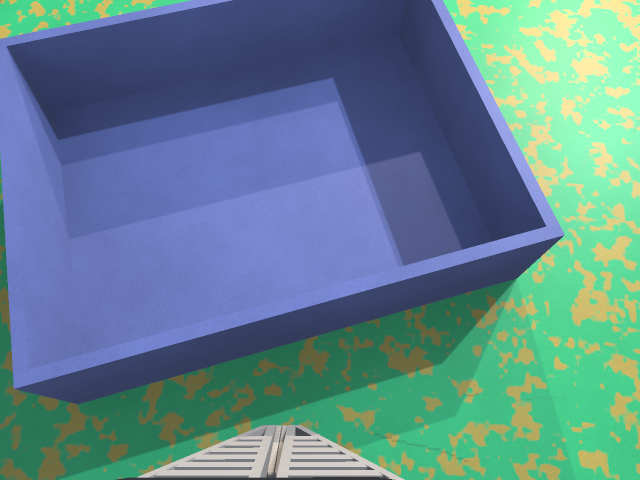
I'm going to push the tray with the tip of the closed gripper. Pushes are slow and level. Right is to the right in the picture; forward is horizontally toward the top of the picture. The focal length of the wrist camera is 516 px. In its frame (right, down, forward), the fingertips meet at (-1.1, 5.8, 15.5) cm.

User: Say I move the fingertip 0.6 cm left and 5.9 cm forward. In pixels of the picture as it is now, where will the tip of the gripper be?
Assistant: (270, 250)

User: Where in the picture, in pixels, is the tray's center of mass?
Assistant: (263, 171)

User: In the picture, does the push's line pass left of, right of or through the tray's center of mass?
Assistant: Through it

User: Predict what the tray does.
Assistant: It slides along with almost no turn.
